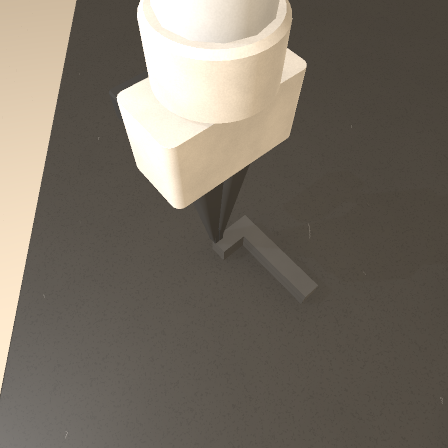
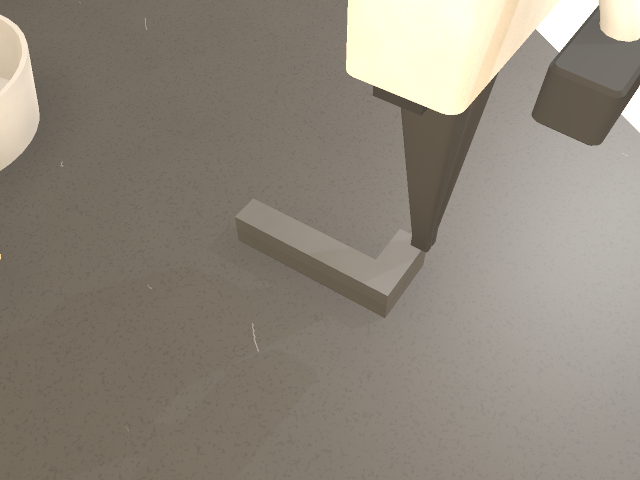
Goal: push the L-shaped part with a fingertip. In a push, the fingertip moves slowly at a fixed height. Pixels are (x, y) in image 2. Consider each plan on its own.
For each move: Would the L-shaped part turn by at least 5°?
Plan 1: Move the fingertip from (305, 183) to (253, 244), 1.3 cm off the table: Yes
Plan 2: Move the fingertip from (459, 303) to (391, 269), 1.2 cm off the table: No
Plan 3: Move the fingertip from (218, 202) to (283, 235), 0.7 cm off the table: No
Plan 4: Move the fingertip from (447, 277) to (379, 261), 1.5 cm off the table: No
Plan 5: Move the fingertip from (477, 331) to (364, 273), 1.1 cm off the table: No
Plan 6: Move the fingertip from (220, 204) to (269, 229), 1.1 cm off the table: No
